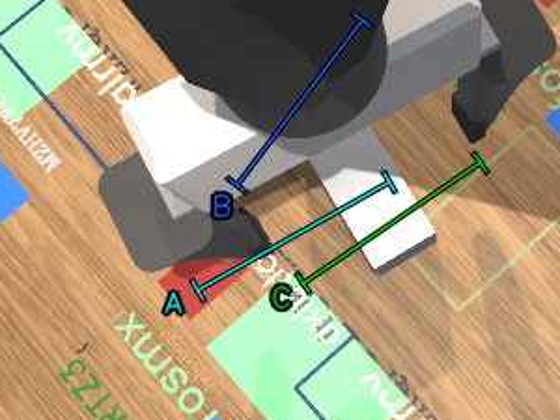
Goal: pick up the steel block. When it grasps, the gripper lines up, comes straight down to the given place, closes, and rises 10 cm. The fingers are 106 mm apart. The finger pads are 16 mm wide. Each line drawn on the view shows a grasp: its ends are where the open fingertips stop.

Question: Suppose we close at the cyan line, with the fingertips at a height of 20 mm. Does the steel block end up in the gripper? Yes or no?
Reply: No
